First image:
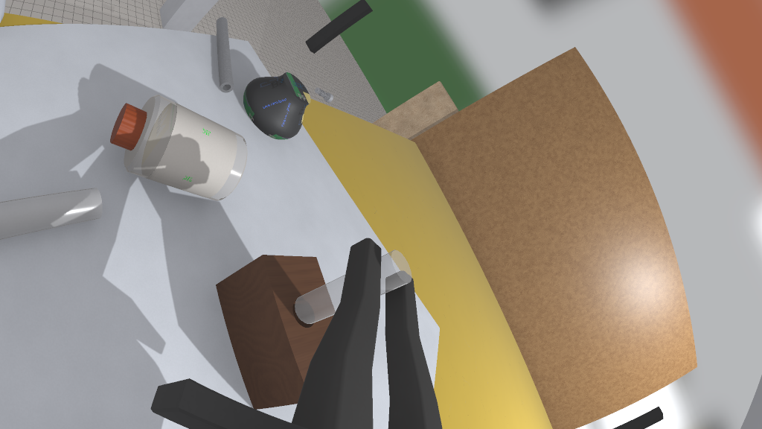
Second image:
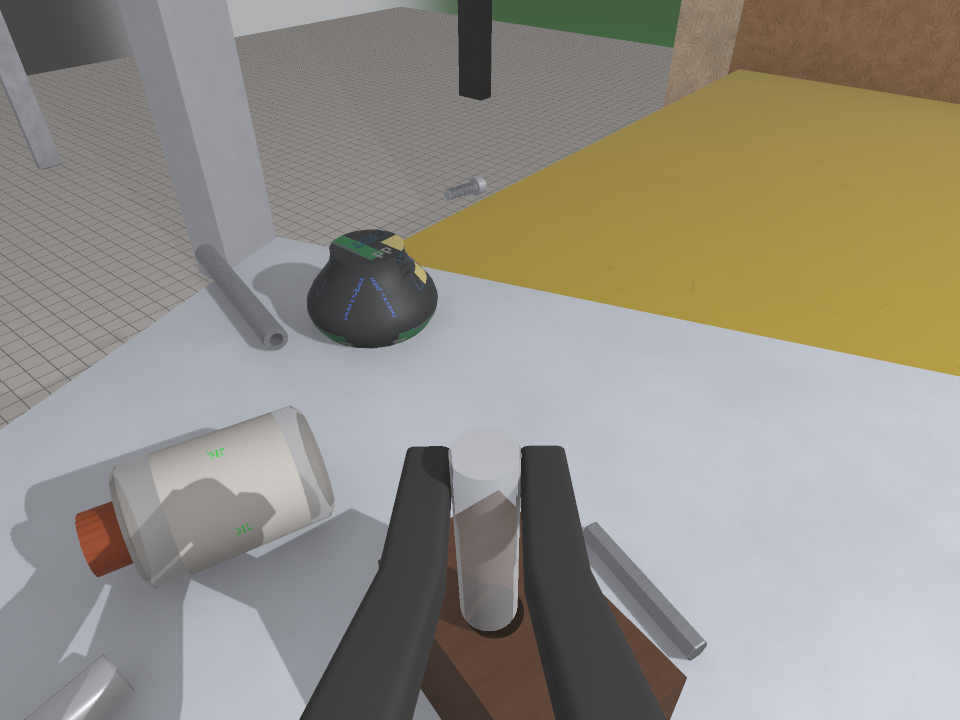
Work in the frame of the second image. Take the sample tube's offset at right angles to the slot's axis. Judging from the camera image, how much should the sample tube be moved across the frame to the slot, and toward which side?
1.4 mm toward the right
